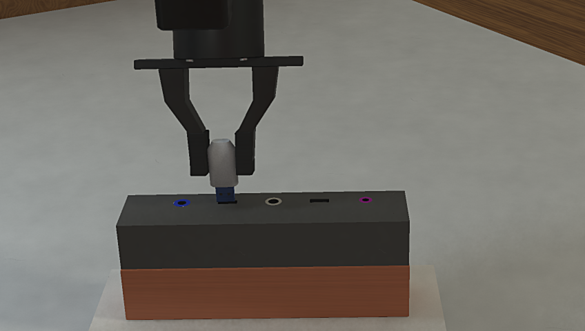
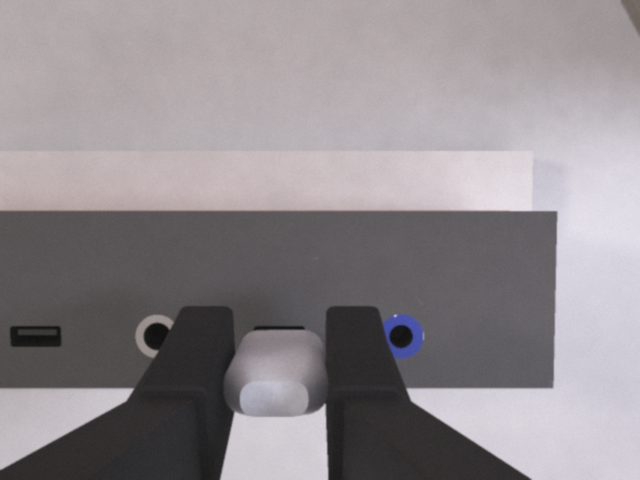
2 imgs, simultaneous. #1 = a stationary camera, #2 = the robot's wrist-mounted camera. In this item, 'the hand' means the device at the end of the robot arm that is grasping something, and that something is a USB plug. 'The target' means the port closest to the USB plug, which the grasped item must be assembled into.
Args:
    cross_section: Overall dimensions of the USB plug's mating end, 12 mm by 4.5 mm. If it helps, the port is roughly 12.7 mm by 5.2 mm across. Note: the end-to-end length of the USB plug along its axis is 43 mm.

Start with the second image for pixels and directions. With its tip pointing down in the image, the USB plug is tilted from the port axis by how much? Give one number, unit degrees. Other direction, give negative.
0

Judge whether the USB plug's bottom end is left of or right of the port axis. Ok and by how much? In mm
1.1 mm right

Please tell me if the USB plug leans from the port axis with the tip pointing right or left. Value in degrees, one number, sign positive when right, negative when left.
-1
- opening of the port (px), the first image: (227, 202)
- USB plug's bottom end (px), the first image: (225, 200)
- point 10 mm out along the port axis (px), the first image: (226, 188)
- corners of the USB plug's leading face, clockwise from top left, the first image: (217, 199), (235, 198), (234, 201), (216, 202)
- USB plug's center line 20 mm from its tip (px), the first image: (223, 173)
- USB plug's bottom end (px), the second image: (283, 339)
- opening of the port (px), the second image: (279, 336)
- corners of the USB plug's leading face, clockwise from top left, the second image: (259, 330), (307, 329), (307, 347), (259, 348)
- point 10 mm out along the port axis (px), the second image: (276, 346)
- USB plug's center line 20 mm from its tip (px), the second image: (280, 361)
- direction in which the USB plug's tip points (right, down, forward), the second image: [-0.02, -0.04, 1.00]
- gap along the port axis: 1.1 mm
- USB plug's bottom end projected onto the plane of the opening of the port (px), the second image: (283, 338)
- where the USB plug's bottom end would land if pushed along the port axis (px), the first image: (225, 201)

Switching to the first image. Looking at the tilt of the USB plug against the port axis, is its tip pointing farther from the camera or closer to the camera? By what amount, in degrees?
0°
